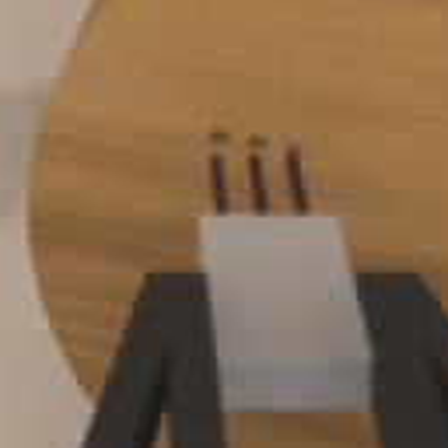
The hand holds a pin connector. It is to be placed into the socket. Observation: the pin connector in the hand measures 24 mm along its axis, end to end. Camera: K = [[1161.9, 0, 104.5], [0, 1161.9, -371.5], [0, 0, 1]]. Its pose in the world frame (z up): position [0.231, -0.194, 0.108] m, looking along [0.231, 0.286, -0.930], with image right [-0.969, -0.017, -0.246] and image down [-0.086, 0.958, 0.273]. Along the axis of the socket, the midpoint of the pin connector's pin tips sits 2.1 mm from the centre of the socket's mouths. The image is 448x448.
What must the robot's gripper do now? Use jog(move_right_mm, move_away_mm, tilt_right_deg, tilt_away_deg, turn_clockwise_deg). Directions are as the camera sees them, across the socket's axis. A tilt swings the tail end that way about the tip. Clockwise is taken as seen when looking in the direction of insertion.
jog(0.0, 0.2, -14, 3, 1)

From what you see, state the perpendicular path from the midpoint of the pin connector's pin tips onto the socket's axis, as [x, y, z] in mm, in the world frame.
[0.0, 0.2, 0.0]

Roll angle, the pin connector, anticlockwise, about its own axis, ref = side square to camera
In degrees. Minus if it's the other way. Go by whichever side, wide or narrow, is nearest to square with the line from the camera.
-9.9

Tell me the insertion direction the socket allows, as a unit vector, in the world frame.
[0.00, 0.00, -1.00]

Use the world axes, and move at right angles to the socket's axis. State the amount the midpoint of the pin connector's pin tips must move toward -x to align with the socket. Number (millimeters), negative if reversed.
0

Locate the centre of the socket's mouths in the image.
(256, 145)

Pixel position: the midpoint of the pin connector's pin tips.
(253, 158)

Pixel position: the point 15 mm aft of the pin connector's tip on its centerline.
(276, 289)

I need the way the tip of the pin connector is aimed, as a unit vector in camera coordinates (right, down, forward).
[0.00, -0.26, 0.97]

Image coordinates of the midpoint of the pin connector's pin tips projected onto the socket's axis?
(253, 160)

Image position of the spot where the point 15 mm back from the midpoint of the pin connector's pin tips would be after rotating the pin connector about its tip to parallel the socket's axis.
(229, 288)

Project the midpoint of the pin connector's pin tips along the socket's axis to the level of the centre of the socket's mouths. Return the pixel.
(256, 143)
